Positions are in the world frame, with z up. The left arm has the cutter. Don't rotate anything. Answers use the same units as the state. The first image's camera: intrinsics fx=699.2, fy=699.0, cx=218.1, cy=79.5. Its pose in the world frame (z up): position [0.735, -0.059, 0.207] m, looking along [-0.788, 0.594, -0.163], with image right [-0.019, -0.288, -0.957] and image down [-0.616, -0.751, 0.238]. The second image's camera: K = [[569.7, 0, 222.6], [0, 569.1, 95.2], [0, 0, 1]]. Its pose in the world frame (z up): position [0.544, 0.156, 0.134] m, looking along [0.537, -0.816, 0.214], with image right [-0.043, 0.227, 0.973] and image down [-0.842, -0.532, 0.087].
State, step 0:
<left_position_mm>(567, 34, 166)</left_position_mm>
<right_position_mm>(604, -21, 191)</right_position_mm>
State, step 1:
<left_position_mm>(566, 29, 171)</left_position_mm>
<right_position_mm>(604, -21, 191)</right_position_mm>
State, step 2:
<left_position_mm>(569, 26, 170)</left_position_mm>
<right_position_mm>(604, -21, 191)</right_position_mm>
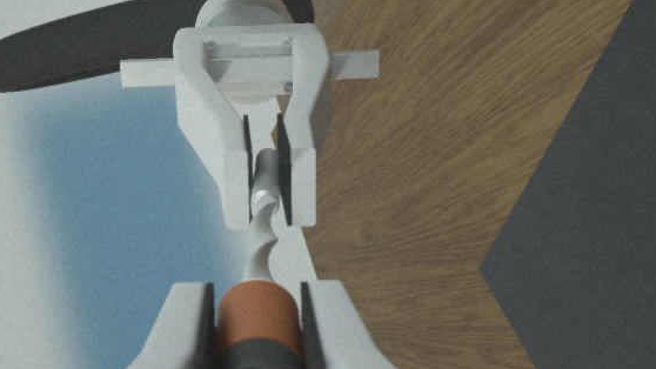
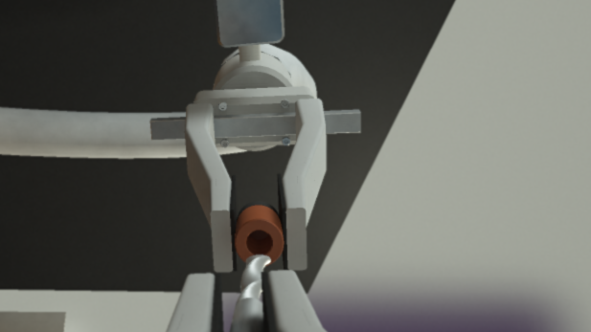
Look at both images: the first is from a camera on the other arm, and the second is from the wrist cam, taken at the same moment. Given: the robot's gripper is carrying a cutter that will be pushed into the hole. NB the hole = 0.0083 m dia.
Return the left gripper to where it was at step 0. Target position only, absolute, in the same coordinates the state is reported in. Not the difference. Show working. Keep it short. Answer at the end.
Now at (569, 26, 170)
Move by (-2, 8, -4)
x: 569 - 2 = 567
y: 26 + 8 = 34
z: 170 - 4 = 166
=> (567, 34, 166)
